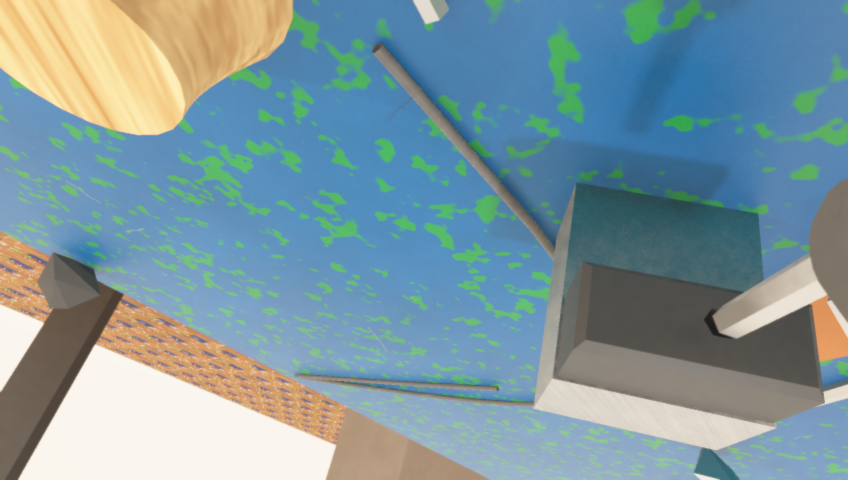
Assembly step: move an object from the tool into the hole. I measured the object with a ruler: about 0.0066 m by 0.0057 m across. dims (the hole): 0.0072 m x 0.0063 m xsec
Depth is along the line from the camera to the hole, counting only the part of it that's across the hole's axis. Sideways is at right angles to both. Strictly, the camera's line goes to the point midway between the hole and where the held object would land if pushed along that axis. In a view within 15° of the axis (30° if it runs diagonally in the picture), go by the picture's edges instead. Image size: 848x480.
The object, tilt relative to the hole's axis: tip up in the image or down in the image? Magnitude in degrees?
5° up
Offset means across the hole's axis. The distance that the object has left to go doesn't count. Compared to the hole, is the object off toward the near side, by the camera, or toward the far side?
Toward the near side, 3.9 mm.
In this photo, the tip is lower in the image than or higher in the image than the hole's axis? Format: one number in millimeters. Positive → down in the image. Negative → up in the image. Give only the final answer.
0.7
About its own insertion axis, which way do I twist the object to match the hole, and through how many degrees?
Counterclockwise, through 7 degrees.
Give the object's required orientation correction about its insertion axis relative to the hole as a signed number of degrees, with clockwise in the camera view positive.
-7°
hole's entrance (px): (721, 323)
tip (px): (728, 322)
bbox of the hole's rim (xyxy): [704, 308, 739, 338]
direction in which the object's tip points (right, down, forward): [0.00, 0.41, 0.91]
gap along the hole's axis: 7.5 mm
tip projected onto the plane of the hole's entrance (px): (711, 336)
